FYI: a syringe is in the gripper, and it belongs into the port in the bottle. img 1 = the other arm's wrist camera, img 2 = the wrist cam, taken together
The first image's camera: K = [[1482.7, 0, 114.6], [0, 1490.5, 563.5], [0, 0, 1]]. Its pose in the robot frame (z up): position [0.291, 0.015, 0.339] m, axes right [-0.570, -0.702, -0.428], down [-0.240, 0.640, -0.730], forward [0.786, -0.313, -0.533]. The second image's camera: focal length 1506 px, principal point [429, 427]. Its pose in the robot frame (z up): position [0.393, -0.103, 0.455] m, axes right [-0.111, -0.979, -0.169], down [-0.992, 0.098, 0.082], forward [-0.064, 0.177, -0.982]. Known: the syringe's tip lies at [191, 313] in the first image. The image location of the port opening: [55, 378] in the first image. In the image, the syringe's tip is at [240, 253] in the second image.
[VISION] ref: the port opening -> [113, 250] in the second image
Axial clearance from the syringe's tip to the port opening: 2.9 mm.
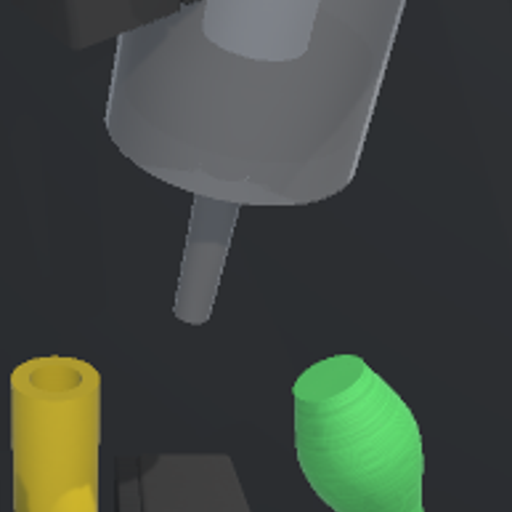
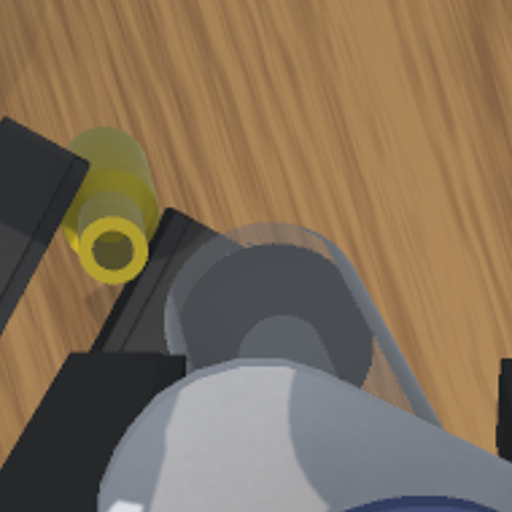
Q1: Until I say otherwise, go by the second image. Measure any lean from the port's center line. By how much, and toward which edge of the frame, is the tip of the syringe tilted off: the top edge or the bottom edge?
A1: 9.7° toward the top edge
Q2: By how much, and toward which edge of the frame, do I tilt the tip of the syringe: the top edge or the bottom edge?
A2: 9.7° toward the bottom edge
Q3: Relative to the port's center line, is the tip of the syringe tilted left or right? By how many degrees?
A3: 2.8° left
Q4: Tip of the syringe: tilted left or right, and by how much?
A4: Left by 2.8°
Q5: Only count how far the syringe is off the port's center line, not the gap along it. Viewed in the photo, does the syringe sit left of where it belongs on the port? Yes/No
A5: No
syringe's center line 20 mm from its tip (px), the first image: [235, 121]
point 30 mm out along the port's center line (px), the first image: [54, 52]
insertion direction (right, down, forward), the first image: [-0.02, 0.80, 0.60]
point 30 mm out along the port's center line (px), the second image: [119, 315]
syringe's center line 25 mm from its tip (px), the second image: [276, 342]
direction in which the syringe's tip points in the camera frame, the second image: [-0.26, -0.48, 0.84]
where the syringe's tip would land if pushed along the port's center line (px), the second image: [238, 248]
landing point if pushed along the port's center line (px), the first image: [190, 340]
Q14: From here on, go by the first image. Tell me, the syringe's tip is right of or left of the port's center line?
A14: right
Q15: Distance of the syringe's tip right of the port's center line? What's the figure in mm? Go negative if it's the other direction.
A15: 12.7
